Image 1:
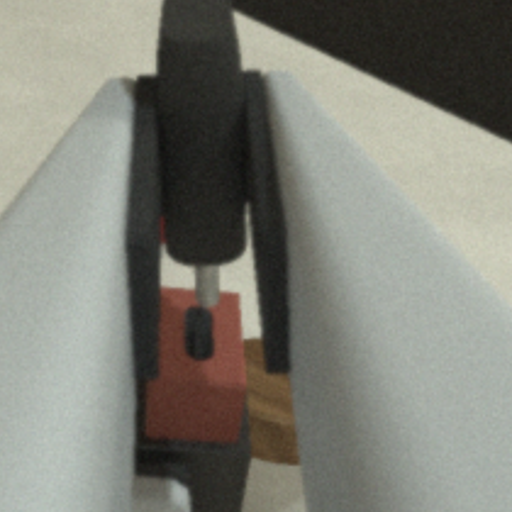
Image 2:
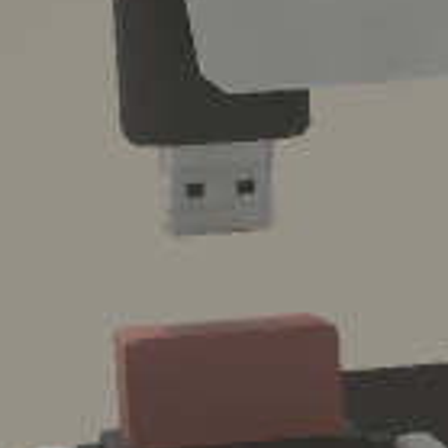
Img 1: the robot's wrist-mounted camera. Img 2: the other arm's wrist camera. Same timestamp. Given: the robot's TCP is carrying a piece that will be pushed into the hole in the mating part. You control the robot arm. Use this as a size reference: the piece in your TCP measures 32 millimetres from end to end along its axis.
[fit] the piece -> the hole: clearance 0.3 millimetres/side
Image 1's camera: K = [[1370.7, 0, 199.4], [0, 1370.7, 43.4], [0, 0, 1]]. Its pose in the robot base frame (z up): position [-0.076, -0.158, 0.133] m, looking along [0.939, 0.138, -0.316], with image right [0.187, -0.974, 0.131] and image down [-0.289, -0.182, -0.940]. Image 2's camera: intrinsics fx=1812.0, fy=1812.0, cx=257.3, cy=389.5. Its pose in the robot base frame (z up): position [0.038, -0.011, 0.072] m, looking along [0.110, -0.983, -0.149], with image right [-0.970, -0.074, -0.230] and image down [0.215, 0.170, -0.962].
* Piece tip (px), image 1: (207, 283)
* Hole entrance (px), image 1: (199, 332)
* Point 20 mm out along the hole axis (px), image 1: (222, 178)
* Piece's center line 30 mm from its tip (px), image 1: (197, 30)
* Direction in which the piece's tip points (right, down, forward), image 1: [0.03, 0.88, 0.48]
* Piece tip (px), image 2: (220, 230)
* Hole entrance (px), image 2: (222, 325)
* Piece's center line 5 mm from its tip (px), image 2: (216, 162)
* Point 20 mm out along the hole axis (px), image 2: (204, 49)
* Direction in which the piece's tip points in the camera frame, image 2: [0.04, 0.96, 0.29]
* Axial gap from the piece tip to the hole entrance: 7 mm
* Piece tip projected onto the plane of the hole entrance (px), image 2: (226, 325)
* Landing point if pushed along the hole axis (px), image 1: (199, 334)

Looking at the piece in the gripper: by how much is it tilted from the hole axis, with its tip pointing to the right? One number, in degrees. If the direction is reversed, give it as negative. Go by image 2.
-1

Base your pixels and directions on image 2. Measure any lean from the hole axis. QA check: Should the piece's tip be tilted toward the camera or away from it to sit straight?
The tip should be tilted 9° toward the camera.

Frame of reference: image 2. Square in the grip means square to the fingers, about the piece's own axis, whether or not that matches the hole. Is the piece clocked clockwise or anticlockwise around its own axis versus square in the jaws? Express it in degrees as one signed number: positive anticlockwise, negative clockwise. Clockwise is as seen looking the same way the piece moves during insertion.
0

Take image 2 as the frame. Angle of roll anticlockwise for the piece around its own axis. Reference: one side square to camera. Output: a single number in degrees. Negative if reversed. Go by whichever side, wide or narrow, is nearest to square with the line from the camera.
+8

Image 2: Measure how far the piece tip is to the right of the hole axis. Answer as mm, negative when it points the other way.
0

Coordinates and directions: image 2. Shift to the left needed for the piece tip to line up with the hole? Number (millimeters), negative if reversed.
0

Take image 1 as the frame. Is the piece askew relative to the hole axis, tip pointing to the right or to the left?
Right

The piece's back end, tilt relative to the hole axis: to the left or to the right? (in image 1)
Left
